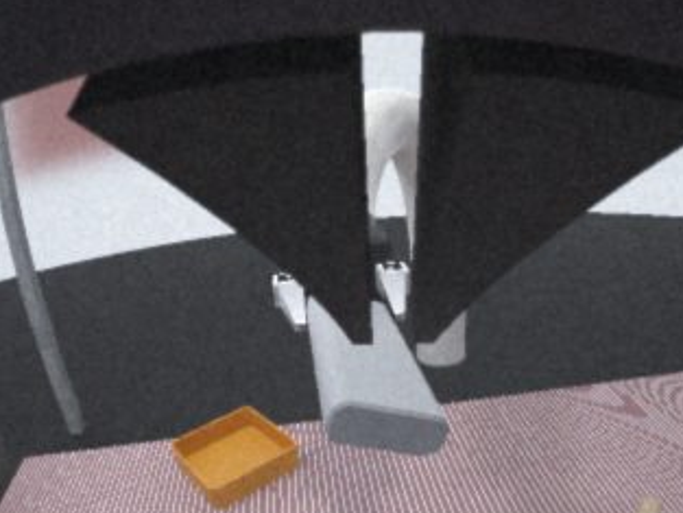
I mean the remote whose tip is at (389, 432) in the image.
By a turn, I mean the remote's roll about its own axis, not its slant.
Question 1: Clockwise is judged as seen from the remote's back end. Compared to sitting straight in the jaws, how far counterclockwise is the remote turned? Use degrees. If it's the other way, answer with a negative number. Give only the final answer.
20
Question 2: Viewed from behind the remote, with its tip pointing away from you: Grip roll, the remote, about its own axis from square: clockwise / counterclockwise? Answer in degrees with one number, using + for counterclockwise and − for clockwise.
20
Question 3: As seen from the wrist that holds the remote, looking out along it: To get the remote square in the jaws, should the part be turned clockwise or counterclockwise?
clockwise
